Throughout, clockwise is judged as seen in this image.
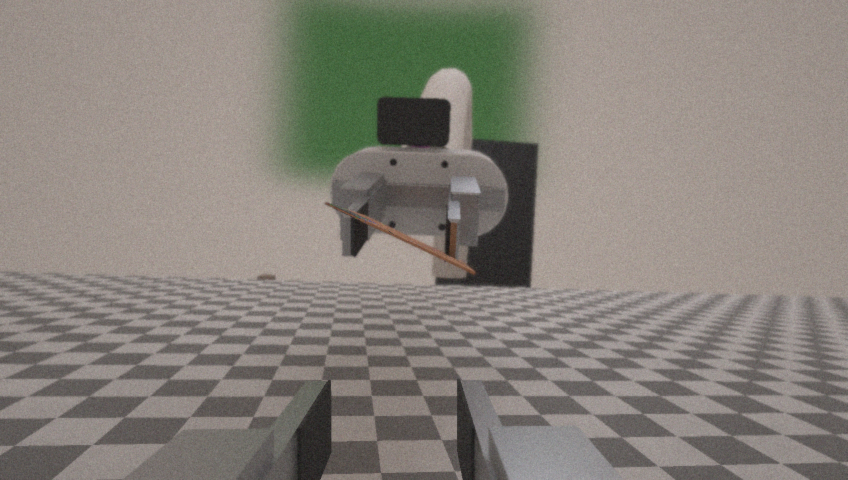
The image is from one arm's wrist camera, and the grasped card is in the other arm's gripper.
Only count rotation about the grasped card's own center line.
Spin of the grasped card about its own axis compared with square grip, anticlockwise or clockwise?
Clockwise
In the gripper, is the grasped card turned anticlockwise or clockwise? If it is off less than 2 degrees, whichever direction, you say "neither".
Clockwise
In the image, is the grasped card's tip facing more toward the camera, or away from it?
Toward
